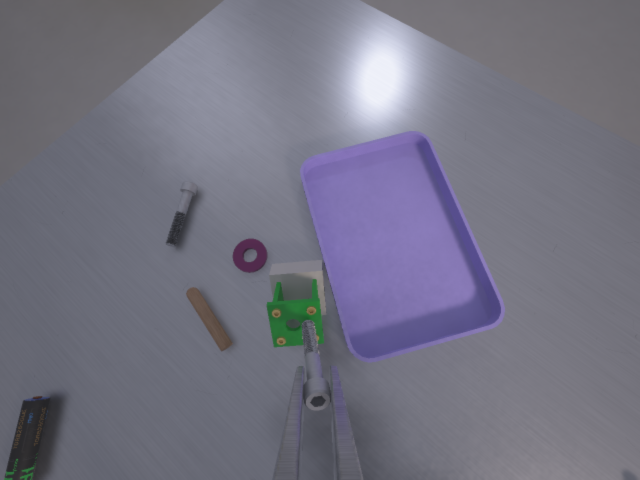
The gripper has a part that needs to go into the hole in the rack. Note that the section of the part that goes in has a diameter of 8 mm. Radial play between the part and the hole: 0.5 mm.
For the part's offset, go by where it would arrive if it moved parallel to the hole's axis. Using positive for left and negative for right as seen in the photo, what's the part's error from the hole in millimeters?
-9 mm
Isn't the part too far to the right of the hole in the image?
Yes
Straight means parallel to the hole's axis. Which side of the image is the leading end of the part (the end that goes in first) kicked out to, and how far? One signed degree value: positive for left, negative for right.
6°
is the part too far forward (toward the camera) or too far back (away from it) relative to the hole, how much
too far forward, 4 mm
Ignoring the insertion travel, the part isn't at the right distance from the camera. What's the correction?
Move it farther from the camera.
